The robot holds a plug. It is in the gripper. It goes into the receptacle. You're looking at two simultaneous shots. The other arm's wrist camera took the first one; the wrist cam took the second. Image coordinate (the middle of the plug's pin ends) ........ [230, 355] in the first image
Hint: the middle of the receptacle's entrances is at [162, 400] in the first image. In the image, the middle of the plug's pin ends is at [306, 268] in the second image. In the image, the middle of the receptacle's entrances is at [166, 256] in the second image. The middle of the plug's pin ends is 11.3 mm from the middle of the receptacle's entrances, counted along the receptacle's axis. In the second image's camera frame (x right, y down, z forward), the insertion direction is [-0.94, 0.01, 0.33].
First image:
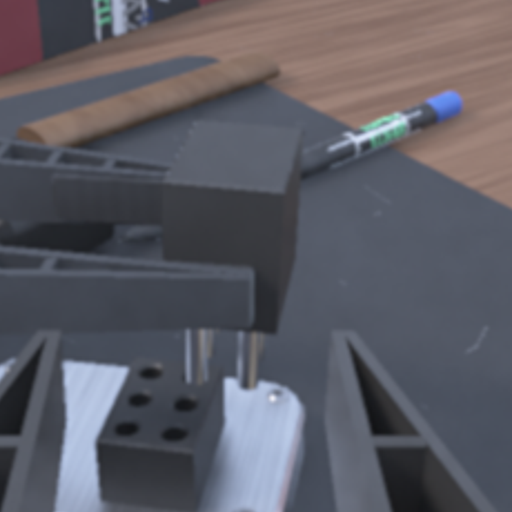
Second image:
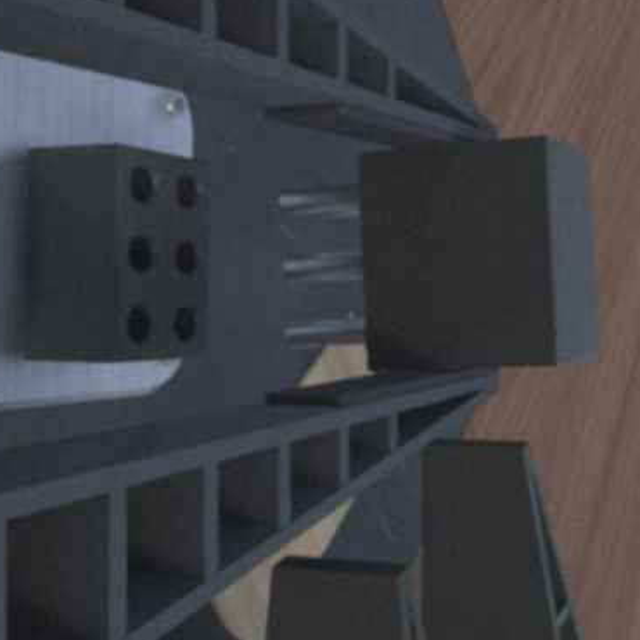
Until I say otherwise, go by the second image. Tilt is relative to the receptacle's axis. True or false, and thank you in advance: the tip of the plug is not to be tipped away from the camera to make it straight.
False

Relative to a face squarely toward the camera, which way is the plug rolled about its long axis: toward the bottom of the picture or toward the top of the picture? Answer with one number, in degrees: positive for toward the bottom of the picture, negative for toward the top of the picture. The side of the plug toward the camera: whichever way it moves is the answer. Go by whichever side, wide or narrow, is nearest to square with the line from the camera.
-2

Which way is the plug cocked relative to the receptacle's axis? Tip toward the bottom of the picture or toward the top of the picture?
down

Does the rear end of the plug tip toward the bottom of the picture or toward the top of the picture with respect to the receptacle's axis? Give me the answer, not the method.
up

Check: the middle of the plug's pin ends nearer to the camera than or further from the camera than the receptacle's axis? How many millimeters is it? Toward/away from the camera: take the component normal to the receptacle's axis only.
further, 12 mm

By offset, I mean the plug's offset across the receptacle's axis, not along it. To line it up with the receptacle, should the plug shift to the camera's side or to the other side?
the camera's side

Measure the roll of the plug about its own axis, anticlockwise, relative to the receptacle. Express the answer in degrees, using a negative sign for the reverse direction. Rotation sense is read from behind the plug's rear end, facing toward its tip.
2
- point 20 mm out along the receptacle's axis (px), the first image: [156, 299]
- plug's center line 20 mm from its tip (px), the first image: [234, 243]
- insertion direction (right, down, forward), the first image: [0.03, 0.87, 0.49]
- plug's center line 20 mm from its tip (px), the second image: [455, 258]
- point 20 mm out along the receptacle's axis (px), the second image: [315, 254]
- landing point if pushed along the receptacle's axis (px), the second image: [229, 268]
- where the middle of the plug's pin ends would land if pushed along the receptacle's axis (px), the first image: [231, 412]

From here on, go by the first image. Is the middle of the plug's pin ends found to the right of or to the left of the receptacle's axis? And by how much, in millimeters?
right, 11 mm

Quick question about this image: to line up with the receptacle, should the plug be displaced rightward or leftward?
It should be displaced leftward.
